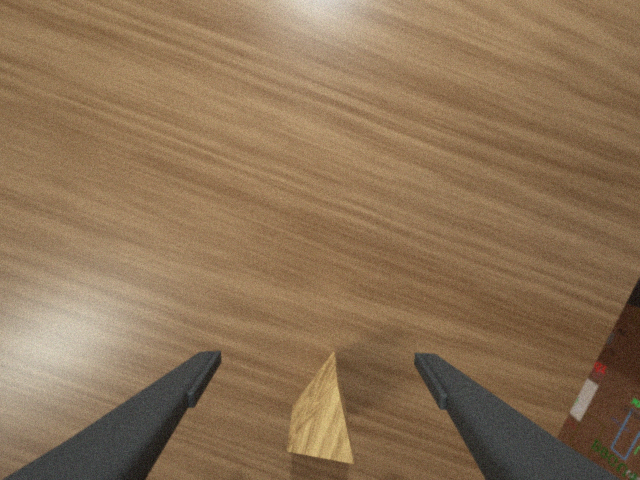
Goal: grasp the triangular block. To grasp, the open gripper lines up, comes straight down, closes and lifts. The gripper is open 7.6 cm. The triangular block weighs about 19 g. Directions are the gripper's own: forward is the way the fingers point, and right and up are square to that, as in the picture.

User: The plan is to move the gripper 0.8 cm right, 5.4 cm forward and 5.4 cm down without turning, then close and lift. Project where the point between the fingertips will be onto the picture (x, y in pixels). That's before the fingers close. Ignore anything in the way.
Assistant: [331, 397]

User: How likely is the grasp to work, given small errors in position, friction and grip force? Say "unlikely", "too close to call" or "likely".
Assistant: likely

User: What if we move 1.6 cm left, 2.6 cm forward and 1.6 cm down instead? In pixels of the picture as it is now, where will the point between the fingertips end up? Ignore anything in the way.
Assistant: [284, 361]
